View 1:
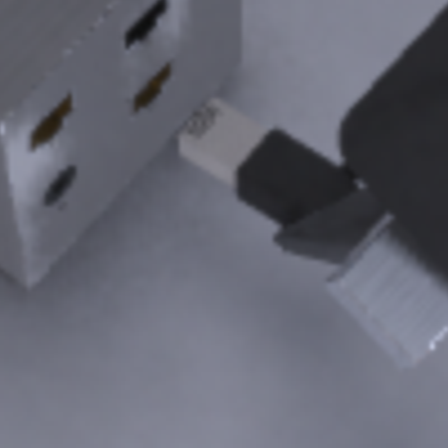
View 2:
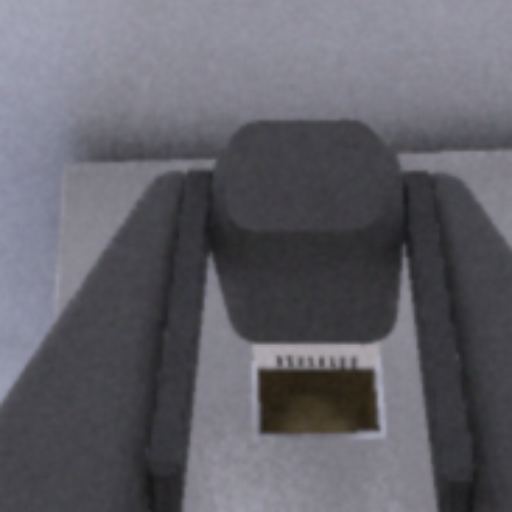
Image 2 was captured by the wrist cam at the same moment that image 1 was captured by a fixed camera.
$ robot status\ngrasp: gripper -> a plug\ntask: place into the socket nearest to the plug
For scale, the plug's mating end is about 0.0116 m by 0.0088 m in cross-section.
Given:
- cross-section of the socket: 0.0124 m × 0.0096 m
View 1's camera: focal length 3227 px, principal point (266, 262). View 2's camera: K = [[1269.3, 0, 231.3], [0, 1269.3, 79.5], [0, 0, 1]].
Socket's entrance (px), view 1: (151, 87)
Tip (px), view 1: (195, 124)
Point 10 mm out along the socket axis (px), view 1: (190, 115)
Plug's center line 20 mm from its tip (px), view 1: (275, 174)
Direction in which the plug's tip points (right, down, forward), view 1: [-0.80, -0.51, 0.33]
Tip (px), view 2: (316, 334)
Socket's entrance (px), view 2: (317, 398)
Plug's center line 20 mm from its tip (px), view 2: (310, 261)
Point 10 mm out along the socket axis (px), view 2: (319, 363)
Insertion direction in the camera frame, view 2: [0.04, 0.55, 0.83]
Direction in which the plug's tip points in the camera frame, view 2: [0.08, 0.48, 0.87]
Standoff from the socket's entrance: 11 mm
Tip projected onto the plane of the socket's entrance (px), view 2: (315, 375)
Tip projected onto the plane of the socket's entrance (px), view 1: (152, 92)
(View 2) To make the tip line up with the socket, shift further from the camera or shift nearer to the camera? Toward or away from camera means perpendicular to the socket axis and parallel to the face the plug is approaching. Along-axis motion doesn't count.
Nearer
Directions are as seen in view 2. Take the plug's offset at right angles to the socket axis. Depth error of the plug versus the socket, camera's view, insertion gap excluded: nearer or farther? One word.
farther
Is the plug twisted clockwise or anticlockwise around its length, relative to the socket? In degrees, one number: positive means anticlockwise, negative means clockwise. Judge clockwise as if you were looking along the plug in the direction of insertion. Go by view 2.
-2.5
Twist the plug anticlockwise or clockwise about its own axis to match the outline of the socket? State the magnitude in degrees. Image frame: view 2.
2.5° anticlockwise
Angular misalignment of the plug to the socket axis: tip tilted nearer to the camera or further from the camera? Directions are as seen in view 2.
Further
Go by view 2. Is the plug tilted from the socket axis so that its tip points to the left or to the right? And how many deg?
2.1° right
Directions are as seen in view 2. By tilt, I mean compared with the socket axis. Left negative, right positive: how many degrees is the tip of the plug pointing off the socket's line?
2.1°
